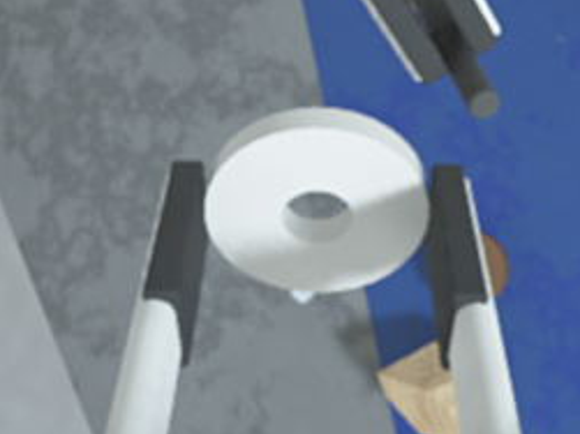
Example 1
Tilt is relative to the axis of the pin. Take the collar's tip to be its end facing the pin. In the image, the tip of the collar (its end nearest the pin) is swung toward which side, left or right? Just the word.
right
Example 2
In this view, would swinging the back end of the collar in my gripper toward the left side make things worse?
Yes
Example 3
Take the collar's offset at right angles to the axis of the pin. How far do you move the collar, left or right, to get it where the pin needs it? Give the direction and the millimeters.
34.8 mm right
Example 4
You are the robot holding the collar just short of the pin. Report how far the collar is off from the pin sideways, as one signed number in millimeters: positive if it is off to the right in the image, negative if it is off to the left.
-34.8 mm
